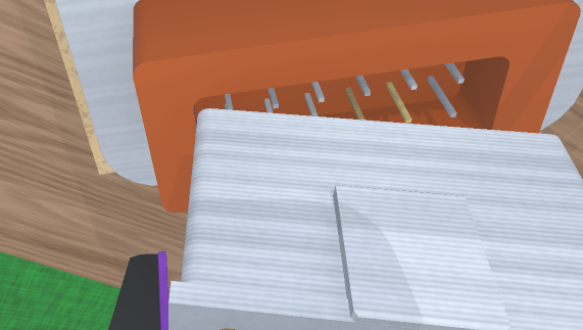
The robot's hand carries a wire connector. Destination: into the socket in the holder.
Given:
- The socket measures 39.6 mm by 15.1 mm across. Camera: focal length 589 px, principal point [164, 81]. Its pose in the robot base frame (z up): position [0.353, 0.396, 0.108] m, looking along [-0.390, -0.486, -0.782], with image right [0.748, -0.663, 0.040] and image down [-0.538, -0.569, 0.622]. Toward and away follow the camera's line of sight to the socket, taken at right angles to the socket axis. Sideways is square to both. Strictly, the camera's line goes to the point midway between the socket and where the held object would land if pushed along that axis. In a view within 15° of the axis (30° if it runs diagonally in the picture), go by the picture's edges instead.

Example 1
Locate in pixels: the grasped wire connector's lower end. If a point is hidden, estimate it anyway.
[362, 164]
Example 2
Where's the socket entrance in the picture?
[346, 121]
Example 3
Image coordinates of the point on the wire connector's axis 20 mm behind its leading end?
[393, 327]
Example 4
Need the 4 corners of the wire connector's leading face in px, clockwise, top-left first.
[198, 105], [564, 133], [512, 218], [193, 190]
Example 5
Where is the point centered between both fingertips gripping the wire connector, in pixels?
[367, 257]
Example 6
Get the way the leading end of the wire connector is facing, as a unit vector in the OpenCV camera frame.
[0.11, -0.64, 0.76]
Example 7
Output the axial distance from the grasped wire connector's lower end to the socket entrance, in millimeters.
9.7 mm
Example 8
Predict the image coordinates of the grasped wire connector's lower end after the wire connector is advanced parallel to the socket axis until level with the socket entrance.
[339, 109]
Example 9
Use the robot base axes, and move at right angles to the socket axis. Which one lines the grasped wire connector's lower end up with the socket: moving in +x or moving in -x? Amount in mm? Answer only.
-x, 0.4 mm
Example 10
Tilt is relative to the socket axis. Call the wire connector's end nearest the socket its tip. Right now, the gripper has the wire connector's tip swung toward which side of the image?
Right
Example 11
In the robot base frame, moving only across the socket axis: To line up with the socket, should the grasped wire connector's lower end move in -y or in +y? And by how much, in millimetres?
-y, 2.5 mm
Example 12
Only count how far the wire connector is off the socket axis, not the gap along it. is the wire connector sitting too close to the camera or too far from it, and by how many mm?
too close to the camera, 2.5 mm
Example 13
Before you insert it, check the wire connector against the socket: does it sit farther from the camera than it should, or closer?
Closer
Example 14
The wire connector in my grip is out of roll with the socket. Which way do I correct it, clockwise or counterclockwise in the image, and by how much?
Counterclockwise, by 8.5°.
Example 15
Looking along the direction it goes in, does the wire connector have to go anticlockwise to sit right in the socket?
Yes
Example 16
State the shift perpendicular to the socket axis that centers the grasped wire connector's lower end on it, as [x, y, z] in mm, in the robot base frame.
[-0.4, -2.5, 0.0]
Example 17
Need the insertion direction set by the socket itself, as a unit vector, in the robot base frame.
[0.00, 0.00, -1.00]
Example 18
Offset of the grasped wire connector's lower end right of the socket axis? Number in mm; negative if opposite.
-0.3
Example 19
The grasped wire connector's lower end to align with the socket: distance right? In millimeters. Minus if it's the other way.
0.3
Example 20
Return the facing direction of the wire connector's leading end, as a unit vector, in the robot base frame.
[0.13, -0.08, -0.99]
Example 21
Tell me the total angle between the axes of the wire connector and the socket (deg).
8.8 degrees
